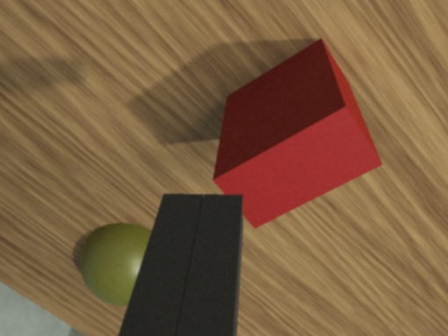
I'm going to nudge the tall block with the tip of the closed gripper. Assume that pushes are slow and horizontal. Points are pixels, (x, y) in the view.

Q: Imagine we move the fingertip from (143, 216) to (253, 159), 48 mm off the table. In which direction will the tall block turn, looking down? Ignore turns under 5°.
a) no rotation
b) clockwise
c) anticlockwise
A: a
